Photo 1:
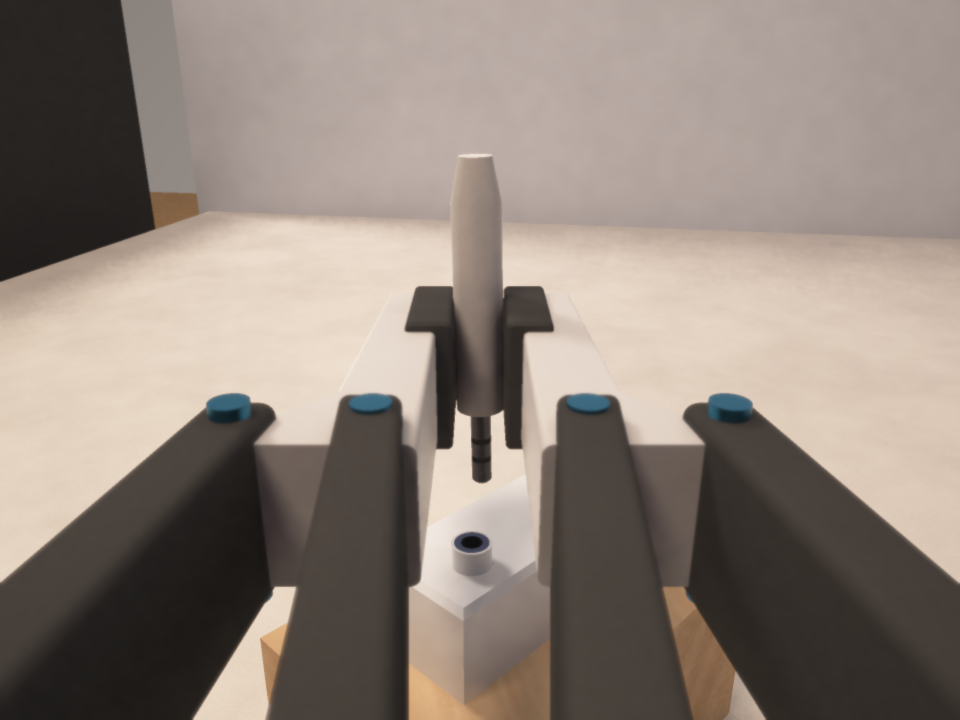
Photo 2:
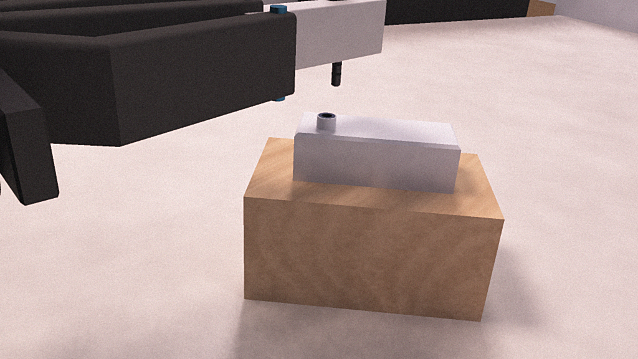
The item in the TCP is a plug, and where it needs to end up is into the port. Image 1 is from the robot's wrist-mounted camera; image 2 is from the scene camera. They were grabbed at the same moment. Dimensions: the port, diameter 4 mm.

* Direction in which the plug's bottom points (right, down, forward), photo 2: [-0.05, 0.90, 0.43]
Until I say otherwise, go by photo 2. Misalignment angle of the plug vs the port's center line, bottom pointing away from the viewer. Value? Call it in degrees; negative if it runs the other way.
-1
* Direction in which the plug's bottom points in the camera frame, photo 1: [0.02, 0.94, 0.35]
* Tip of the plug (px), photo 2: (335, 85)
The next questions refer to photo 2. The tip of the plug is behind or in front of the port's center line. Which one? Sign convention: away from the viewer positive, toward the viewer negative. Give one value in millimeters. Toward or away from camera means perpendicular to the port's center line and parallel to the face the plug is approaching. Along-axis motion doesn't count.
-0.2
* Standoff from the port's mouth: 11.8 mm
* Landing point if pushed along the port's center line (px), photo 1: (481, 536)
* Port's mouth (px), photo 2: (326, 115)
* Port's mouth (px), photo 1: (471, 542)
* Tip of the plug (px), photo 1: (481, 480)
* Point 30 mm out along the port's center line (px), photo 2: (331, 34)
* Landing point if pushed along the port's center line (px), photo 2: (333, 116)
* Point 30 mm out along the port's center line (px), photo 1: (471, 388)
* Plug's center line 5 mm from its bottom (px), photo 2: (336, 72)
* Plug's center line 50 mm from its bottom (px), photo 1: (475, 193)
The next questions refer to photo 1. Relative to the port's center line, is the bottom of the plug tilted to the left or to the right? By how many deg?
Right, 1°
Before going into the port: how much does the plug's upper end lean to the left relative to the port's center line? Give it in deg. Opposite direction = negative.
1
